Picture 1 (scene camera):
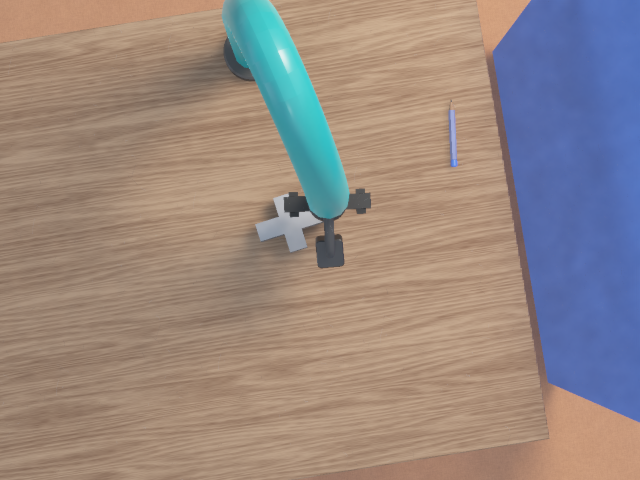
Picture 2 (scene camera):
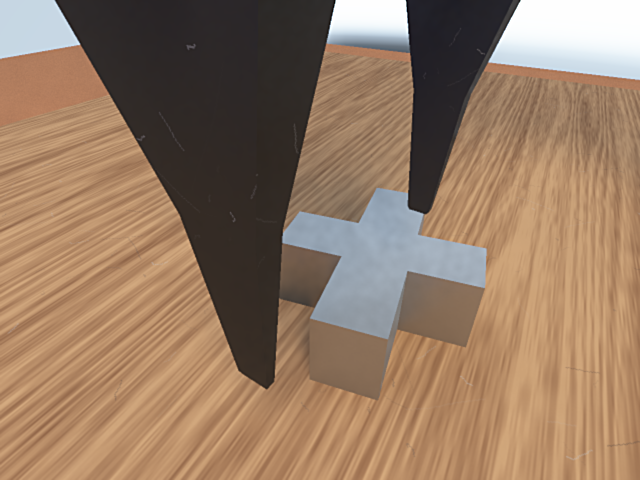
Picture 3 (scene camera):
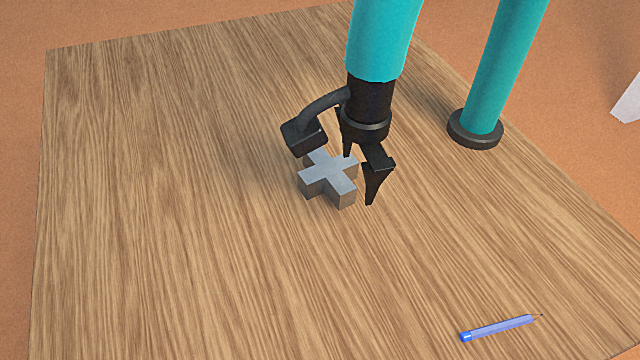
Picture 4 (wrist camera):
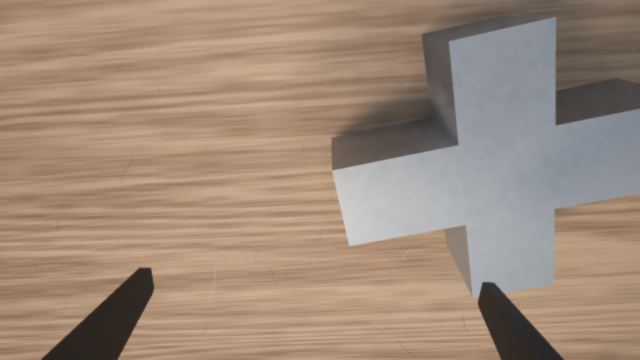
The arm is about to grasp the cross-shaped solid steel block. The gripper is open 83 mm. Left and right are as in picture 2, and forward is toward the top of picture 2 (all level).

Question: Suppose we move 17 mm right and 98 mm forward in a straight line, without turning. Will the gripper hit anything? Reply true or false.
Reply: false
